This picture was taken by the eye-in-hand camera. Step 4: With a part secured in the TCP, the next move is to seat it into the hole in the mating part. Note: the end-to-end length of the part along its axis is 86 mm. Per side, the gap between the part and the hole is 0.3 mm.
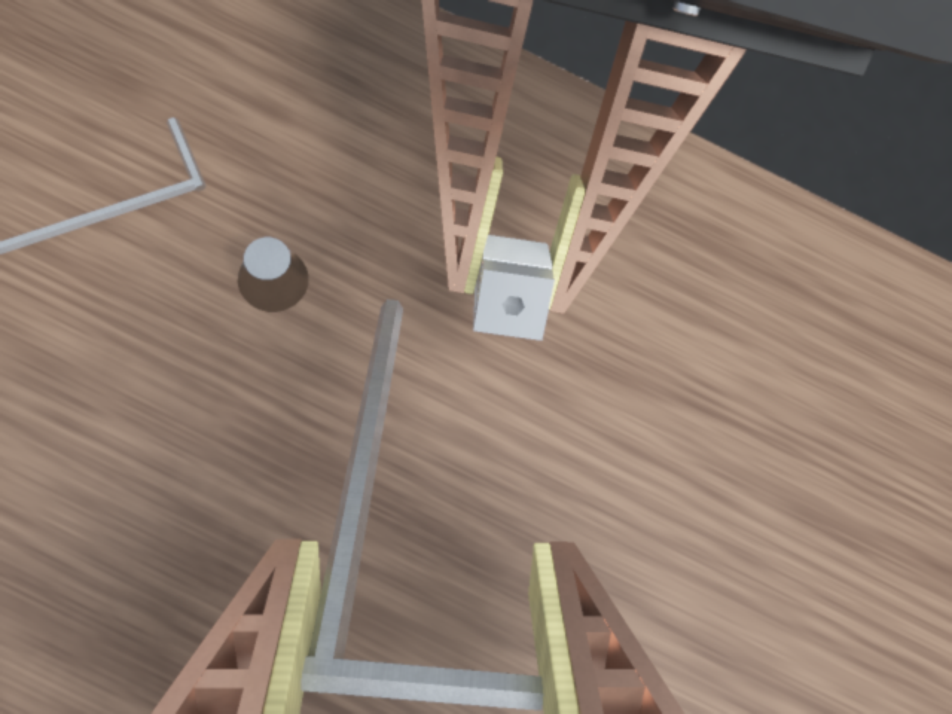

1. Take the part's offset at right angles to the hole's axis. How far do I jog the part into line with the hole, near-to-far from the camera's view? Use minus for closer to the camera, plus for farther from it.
+3.0 mm

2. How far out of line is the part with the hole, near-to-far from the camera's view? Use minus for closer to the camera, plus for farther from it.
-3.0 mm

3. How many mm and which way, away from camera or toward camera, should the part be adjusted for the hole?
3.0 mm away from the camera.

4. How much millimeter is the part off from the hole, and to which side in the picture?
26.9 mm to the left

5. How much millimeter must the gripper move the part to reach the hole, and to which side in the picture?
26.9 mm to the right

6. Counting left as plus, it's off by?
26.9 mm

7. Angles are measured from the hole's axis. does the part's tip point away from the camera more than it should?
no

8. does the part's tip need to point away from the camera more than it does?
yes

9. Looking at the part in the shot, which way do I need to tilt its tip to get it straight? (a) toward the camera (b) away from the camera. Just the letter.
b
